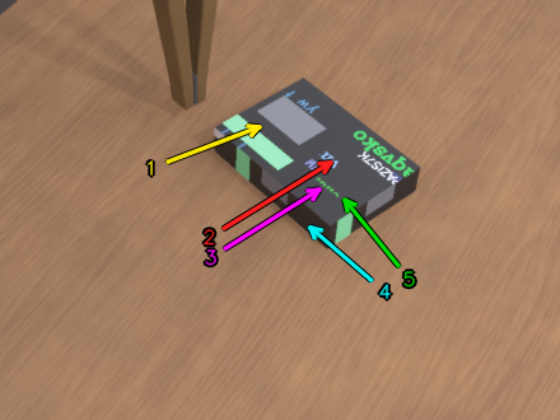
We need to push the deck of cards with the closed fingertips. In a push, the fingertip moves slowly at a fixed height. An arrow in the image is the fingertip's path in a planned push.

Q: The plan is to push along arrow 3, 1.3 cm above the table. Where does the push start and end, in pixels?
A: From (225, 248) to (319, 189)

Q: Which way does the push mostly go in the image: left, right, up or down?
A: right

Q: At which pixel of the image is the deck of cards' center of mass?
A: (314, 159)

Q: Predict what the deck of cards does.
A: It slides, and turns counterclockwise by about 15° (seen from above).
